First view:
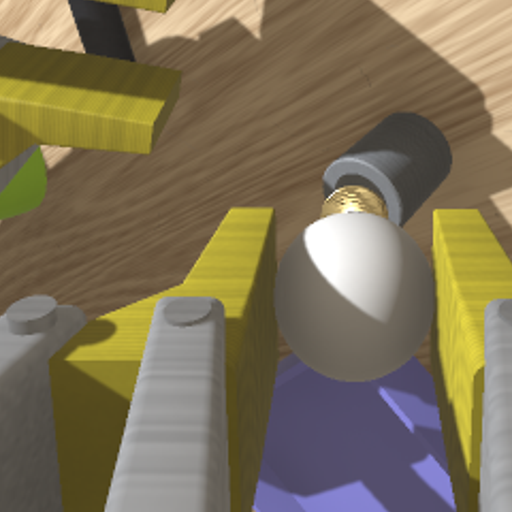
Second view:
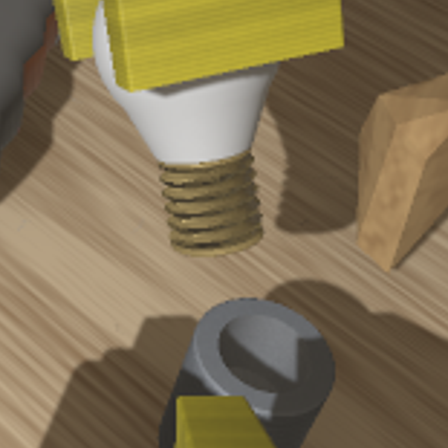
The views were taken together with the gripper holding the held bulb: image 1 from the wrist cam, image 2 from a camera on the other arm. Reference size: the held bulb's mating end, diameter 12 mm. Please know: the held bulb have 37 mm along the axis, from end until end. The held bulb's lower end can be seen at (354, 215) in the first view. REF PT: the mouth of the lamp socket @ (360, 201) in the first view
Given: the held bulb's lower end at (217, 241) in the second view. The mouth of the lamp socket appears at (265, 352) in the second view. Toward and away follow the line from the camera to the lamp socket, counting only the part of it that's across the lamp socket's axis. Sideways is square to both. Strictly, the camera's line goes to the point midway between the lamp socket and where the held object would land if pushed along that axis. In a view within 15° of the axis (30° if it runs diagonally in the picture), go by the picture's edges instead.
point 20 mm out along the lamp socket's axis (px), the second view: (312, 250)
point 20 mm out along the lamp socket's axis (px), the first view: (301, 258)

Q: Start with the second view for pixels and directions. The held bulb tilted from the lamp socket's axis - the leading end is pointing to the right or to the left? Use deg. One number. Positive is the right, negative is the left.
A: 28

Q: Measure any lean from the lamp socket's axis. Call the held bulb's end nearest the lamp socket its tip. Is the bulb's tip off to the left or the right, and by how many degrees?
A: The right, 28°
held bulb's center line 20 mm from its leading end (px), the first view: (354, 272)

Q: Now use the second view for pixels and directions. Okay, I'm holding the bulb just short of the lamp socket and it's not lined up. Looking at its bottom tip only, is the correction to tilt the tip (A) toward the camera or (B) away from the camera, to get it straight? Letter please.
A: B

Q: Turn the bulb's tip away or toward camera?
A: away
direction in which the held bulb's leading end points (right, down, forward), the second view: [0.18, 0.95, 0.24]

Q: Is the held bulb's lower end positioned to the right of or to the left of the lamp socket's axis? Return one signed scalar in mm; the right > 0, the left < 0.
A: -11

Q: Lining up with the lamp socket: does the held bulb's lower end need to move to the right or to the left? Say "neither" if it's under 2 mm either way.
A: right
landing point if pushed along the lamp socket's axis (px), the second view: (192, 310)
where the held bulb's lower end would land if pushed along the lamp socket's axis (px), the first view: (392, 177)

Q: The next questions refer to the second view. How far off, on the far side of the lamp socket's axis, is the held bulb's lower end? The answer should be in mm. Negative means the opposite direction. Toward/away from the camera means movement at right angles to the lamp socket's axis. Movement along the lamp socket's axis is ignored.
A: 2

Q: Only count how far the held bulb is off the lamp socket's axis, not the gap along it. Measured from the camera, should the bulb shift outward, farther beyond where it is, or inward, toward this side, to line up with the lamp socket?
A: Inward
